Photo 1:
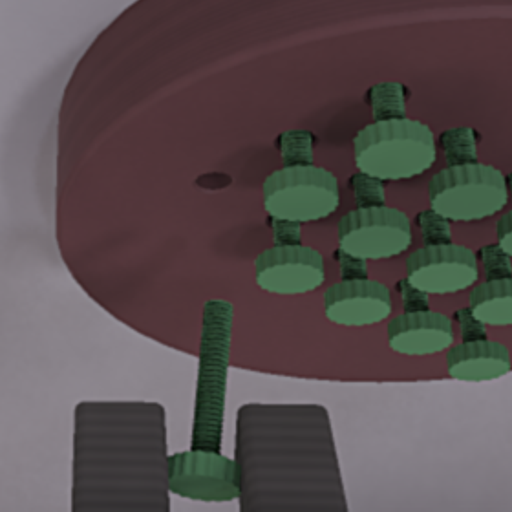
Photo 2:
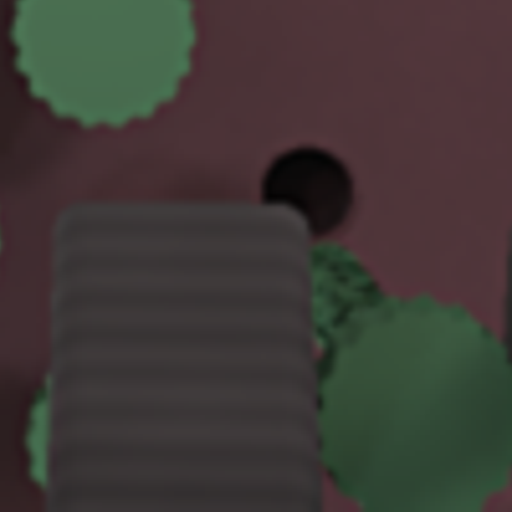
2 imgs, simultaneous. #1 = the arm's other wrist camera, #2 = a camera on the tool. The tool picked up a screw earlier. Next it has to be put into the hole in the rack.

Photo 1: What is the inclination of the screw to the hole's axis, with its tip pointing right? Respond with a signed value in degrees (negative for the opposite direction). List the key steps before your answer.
Tip at [218, 305]
10 mm back along its center line: [210, 399]
If it were straight, that would be at [223, 400]
The difference has a component of 12.8 px left
At about 10.48 px/mm, that's 12.8 / 10.48 = 1.2 mm
Its back end leans asin(1.2 / 10) = 7° that way, so its tip points right
Answer: 7
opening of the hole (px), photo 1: [214, 183]
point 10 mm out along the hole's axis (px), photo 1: [217, 267]
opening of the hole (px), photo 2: [307, 194]
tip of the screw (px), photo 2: [325, 281]
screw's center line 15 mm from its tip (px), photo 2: [400, 389]
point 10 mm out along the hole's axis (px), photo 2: [318, 252]
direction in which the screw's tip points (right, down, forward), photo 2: [-0.09, 0.01, 1.00]
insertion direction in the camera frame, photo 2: [0.04, 0.01, 1.00]
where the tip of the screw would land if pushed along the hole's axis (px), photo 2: [309, 196]
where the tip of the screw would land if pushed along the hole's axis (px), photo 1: [213, 182]
